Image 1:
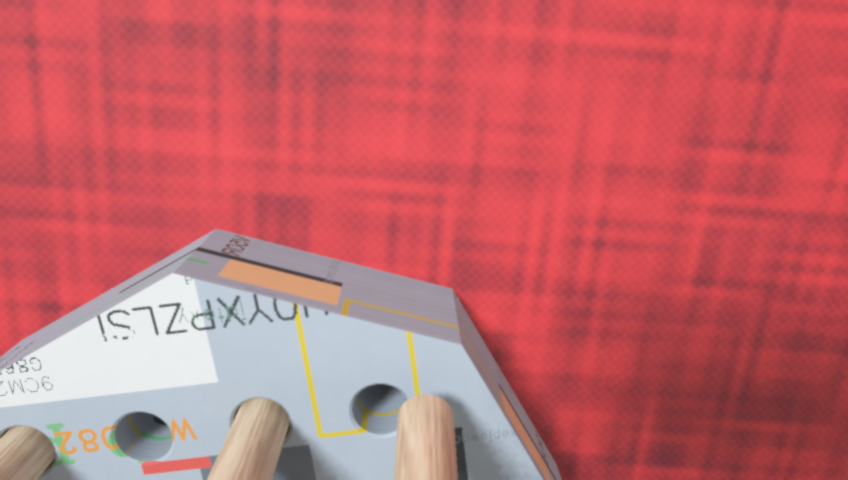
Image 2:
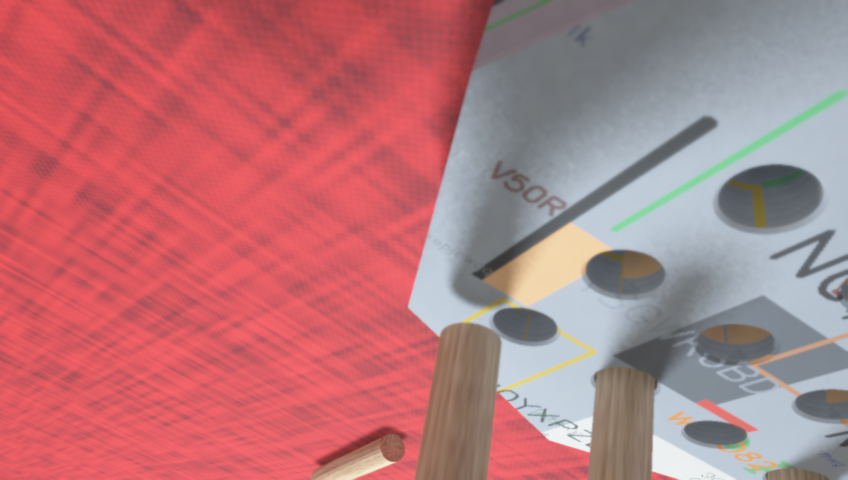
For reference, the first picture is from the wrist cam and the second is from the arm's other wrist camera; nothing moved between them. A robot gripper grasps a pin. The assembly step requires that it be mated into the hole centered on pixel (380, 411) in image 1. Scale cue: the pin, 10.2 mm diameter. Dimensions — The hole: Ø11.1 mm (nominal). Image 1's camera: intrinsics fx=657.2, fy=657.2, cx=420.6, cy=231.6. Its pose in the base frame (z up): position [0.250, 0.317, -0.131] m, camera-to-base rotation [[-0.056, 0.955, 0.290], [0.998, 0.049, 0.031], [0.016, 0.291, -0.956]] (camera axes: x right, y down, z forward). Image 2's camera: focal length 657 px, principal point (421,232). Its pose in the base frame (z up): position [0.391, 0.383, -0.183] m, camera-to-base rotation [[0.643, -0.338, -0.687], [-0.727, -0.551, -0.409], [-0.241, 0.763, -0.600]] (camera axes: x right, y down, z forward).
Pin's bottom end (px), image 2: (470,340)
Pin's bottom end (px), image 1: (425,417)
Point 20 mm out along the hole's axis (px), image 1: (375,478)
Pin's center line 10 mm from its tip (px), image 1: (425,455)
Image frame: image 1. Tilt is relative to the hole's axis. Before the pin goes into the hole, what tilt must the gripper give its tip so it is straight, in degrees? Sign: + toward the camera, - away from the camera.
-5°
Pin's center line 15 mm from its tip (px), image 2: (458,425)
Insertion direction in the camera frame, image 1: [-0.02, -0.29, 0.96]
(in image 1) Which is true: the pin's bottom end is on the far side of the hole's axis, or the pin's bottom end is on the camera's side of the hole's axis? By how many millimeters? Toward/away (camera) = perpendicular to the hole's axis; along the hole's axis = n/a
3 mm to the camera's side
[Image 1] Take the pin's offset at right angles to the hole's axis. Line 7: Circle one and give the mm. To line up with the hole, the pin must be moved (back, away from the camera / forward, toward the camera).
Back, away from the camera, 3 mm
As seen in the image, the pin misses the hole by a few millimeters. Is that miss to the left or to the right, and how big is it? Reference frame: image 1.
To the right, 8 mm
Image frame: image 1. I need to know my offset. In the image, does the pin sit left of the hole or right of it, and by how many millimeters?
Right of it, 8 mm
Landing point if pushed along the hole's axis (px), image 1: (425,398)
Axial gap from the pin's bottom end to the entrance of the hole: 6 mm
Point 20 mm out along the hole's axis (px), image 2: (505,438)
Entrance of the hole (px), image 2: (524,327)
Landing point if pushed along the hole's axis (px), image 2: (478,307)
